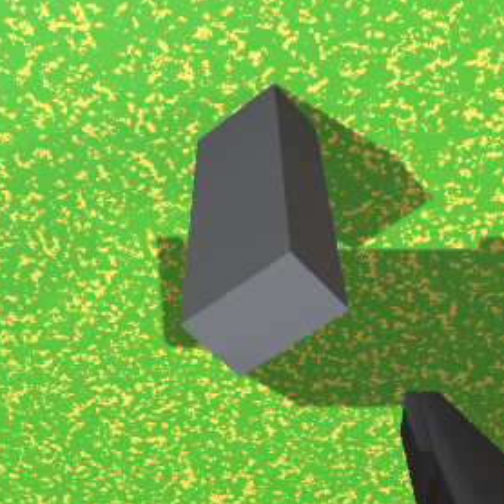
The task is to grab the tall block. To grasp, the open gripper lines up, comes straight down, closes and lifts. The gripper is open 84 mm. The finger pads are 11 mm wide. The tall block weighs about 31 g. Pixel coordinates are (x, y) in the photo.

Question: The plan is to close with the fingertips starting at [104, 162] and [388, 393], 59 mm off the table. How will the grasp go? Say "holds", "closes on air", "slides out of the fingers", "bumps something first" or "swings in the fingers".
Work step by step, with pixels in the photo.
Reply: Way in: clear.
The fingers overlap it by 13 mm from their tips.
Width at the pads: 18 mm
Once gripped, the pads press on it head-on.
Weight: about 31 g
Center of mass: [259, 209], 3 mm horizontally from the middle of where it's gripped
The pads can hold that.
Answer: holds
